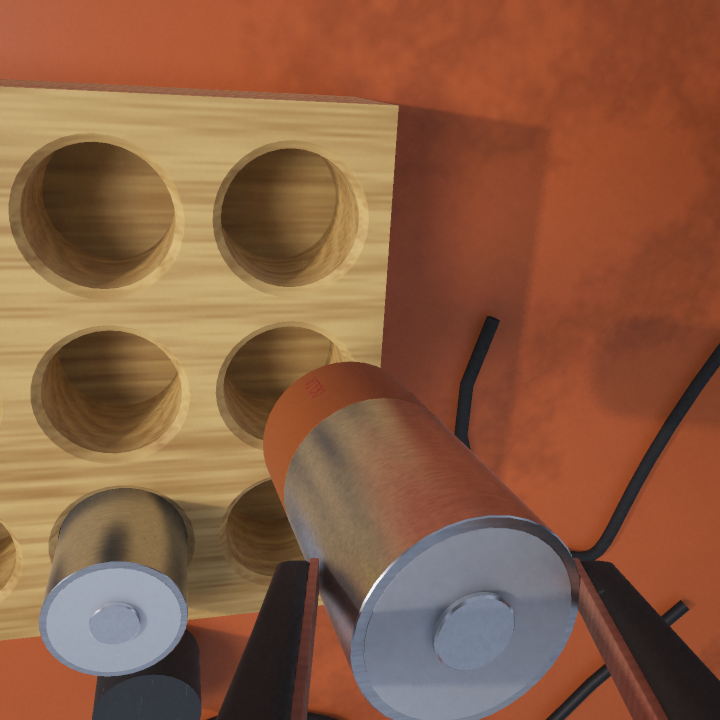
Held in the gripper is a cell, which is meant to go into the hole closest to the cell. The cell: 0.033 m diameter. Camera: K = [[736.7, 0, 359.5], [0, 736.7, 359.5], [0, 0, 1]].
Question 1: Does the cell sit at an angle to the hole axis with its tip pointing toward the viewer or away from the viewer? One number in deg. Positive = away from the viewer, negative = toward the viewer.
1

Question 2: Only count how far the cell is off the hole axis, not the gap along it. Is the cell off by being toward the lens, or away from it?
Toward the lens, 6 mm.

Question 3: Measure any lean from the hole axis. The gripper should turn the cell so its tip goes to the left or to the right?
So the tip goes to the right.

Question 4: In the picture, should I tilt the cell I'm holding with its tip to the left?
No

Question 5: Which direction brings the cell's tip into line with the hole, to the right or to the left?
left
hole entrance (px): [289, 389]
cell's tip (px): [342, 436]
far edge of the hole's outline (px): [309, 441]
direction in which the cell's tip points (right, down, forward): [-0.30, -0.32, 0.90]
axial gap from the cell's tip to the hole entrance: 42 mm
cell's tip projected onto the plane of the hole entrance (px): [308, 360]
